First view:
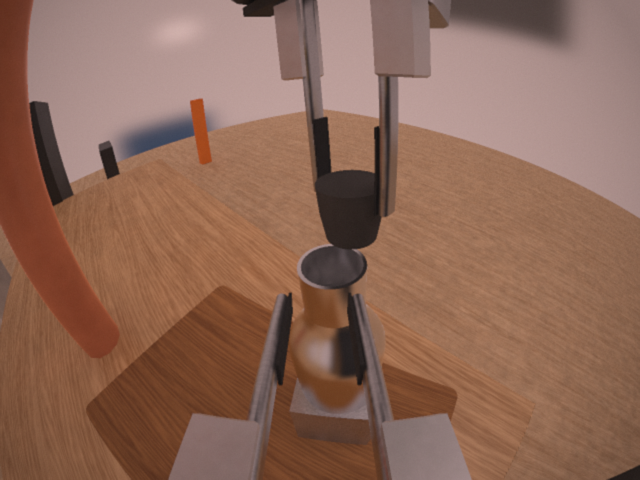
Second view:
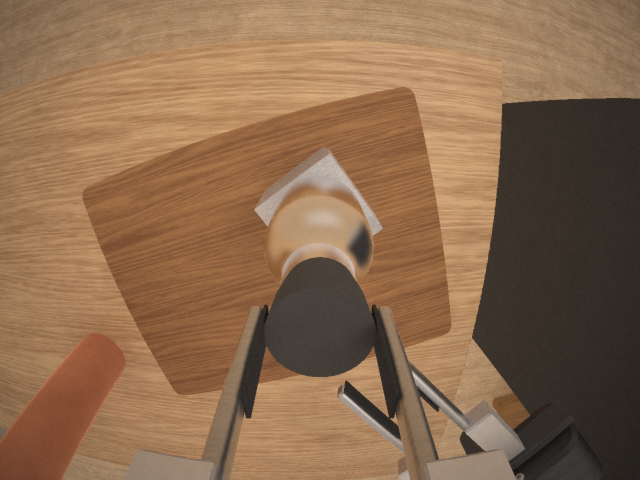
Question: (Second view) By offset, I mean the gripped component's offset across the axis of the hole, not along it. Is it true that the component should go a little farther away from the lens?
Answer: Yes
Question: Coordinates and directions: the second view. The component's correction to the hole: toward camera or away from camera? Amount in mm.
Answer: Away from camera, 14.5 mm.
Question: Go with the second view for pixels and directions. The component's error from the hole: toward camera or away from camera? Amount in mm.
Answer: Toward camera, 14.5 mm.
